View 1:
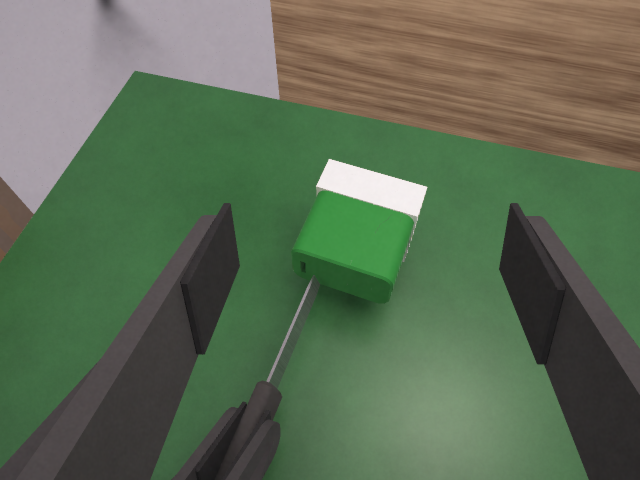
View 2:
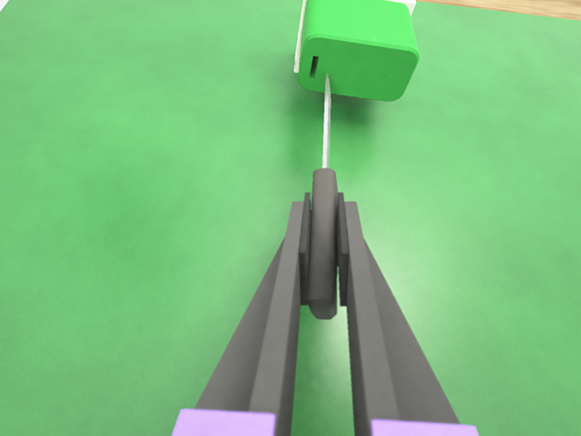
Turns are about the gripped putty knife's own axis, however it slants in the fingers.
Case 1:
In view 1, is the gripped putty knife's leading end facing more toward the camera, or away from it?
Away
